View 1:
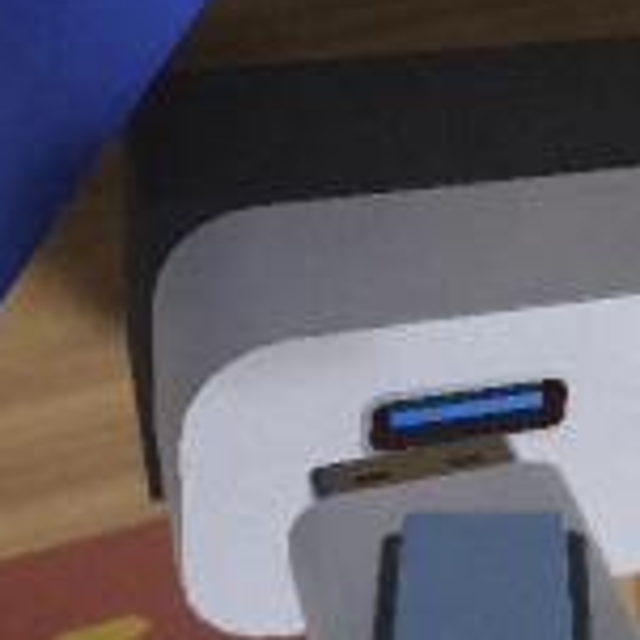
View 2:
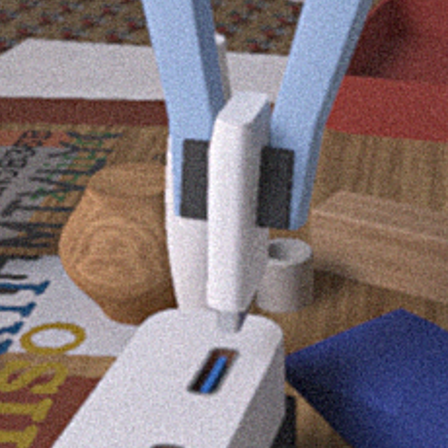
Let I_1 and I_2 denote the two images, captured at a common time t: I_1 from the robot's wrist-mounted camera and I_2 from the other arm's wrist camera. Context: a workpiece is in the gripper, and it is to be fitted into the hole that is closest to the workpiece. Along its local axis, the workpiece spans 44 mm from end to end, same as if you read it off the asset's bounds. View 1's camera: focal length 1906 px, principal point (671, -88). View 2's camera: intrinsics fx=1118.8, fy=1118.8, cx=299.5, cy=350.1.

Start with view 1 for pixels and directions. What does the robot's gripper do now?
Swing the workpiece's rear end 4° away from the viewer, pivoting on its tip. Shift the workpiece 6 mm to the right and 5 mm away from the viewer. Then slide it straight in.
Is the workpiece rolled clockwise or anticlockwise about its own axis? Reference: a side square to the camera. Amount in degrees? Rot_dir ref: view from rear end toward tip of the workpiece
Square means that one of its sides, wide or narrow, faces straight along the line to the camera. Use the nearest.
16° clockwise
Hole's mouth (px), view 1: (470, 415)
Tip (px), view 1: (411, 472)
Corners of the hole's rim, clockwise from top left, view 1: (370, 404), (568, 375), (564, 425), (368, 455)
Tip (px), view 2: (237, 313)
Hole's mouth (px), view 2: (213, 370)
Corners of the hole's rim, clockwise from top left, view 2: (214, 347), (238, 350), (213, 394), (188, 391)
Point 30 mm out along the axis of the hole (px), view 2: (205, 237)
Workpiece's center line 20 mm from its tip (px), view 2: (240, 224)
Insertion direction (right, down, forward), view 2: [0.01, 0.86, 0.52]
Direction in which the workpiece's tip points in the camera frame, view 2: [-0.05, 0.84, 0.54]
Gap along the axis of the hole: 10 mm
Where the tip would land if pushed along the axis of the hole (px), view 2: (239, 354)
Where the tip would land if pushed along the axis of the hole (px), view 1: (385, 395)
